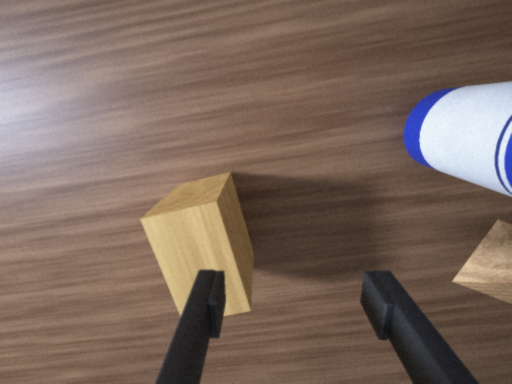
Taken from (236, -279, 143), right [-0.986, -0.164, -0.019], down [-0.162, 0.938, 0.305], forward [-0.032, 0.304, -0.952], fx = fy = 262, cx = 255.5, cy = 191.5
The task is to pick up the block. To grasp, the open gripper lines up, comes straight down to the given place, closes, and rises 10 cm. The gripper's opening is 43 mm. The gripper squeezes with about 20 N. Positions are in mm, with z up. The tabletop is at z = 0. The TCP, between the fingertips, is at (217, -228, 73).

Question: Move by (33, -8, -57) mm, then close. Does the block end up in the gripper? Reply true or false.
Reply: false

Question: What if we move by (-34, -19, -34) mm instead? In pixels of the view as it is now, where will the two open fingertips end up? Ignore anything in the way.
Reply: (321, 208) and (424, 208)

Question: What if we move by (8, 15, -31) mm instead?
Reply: (212, 266) and (308, 267)

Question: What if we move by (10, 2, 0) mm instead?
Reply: (193, 285) and (328, 285)

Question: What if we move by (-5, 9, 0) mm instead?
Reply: (237, 311) and (368, 312)

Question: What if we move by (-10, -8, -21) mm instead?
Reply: (259, 238) and (371, 238)

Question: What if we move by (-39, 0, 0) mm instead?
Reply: (345, 304) and (480, 304)

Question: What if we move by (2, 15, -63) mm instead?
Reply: (232, 235) and (309, 235)
